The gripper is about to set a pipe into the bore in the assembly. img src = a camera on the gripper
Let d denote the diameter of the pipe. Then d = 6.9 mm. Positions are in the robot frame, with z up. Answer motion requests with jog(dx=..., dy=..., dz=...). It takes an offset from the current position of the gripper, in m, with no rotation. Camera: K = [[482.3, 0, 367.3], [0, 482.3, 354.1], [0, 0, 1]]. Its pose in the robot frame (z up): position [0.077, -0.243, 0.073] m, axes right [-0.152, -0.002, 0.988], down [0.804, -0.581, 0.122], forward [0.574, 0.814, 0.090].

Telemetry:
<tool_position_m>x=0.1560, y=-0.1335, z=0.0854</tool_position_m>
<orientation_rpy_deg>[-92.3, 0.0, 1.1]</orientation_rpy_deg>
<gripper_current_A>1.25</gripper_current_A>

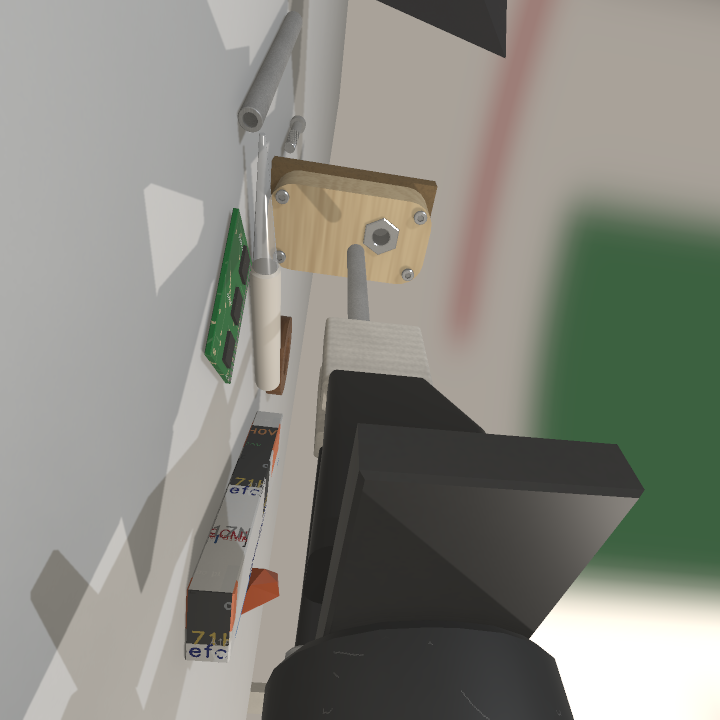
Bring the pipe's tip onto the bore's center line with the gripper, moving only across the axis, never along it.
jog(dx=-0.0036, dy=0.0000, dz=0.0098)
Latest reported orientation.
[-92.3, 0.0, 1.1]
